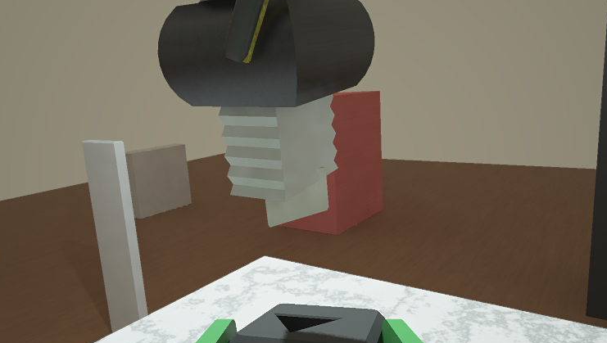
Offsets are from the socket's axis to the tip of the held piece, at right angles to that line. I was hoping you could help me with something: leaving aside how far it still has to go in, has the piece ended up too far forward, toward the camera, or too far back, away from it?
forward

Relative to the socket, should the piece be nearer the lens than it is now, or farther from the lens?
Farther

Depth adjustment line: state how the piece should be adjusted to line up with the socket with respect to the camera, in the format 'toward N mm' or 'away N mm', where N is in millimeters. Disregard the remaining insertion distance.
away 1.7 mm

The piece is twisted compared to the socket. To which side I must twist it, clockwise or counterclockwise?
Counterclockwise

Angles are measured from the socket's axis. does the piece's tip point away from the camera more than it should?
yes

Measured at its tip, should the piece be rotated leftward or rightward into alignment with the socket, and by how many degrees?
Leftward, 6°

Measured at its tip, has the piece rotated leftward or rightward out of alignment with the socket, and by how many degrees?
Rightward, 6°

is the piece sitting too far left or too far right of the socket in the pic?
too far left

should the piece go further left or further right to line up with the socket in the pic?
further right

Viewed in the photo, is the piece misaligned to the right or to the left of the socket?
Left
